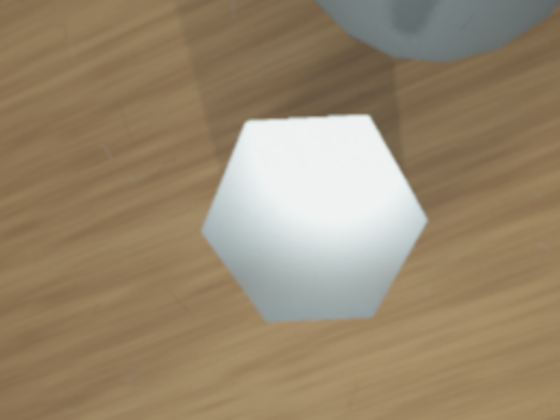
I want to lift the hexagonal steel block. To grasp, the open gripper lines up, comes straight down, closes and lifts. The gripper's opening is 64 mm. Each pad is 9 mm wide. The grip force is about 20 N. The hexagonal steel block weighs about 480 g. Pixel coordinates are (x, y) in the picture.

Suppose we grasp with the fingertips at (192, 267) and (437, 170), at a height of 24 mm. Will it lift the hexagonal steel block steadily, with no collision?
Yes
